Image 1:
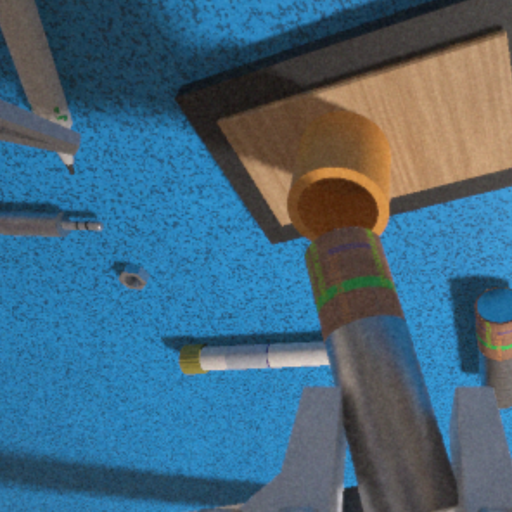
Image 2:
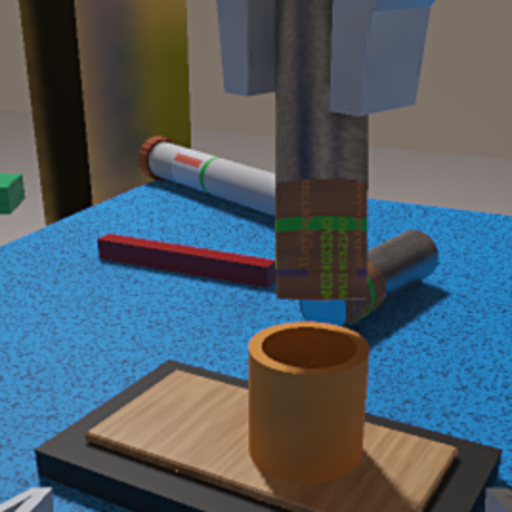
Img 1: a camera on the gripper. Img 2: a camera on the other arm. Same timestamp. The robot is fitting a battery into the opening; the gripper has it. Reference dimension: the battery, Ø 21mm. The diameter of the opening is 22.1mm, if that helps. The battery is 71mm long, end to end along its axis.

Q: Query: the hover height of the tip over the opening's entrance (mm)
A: 9.7 mm
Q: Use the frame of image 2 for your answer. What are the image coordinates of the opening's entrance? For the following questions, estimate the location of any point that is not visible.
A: [309, 346]
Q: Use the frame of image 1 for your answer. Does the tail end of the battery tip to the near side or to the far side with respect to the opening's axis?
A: far side
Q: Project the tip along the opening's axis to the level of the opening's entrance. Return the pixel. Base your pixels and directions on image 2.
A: [319, 337]
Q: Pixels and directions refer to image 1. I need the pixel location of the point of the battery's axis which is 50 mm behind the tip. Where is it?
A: [391, 428]
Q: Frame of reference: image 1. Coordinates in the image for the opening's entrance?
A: [338, 211]
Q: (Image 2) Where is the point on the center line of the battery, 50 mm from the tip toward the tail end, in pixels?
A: [322, 75]
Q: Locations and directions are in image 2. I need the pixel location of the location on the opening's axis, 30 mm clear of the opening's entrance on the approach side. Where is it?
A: [313, 219]
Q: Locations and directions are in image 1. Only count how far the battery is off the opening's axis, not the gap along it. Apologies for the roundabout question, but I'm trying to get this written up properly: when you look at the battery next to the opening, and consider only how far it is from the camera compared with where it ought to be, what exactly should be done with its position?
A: Move it closer to the camera
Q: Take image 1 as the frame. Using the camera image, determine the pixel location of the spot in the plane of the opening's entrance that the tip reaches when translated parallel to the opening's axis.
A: [345, 226]
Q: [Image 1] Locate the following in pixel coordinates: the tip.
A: [343, 250]
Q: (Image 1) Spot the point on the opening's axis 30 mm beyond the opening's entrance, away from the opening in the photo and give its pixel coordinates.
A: [328, 292]
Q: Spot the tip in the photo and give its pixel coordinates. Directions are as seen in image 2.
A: [321, 299]
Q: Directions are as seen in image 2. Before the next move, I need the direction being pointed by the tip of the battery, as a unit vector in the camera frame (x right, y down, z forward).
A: [0.00, 1.00, 0.10]
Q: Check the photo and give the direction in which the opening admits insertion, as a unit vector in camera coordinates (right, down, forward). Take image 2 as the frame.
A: [-0.01, 0.89, 0.45]
